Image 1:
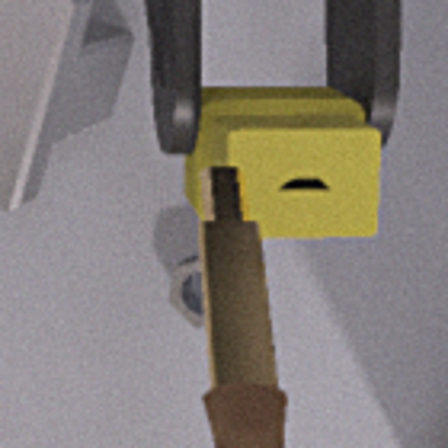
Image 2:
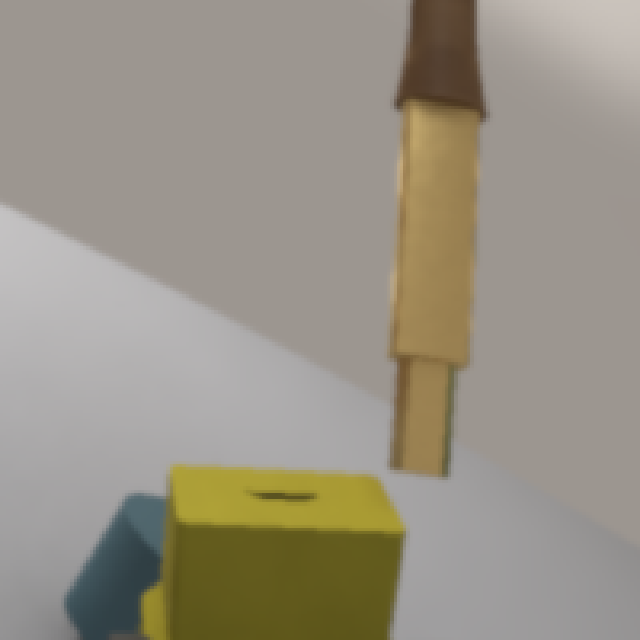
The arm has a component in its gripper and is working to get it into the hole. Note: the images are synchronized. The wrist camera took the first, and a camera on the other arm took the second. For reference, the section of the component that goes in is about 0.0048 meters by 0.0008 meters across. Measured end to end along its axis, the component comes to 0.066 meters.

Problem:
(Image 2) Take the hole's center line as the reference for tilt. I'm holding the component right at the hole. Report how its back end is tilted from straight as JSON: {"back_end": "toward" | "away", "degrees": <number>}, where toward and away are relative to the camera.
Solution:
{"back_end": "away", "degrees": 31.7}

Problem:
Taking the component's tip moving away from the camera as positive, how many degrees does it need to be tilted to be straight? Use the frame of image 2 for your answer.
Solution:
31.7°

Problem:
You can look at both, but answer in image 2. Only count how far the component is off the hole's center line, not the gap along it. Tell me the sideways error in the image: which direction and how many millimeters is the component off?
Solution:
Right, 10 mm

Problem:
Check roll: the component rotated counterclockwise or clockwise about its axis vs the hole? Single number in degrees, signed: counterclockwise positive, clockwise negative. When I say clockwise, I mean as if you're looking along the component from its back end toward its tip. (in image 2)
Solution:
-1.2

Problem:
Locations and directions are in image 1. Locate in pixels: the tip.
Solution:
[222, 168]

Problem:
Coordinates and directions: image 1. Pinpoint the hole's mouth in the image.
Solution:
[304, 184]

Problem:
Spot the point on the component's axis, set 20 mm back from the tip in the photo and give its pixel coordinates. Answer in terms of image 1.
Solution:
[237, 311]

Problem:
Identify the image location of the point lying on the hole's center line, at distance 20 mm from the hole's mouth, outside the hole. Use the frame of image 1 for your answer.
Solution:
[353, 229]

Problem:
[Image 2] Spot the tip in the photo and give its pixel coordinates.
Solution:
[420, 473]

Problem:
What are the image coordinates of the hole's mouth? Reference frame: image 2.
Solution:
[284, 496]

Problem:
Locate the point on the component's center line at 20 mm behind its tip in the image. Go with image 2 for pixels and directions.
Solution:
[435, 227]

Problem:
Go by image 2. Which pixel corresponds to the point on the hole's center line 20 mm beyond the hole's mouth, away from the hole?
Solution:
[309, 239]

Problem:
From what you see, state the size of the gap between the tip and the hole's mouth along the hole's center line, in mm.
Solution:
3

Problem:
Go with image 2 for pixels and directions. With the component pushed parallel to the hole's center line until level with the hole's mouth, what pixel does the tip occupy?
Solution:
[414, 516]

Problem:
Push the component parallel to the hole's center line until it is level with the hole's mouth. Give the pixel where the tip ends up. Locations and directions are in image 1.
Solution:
[217, 162]
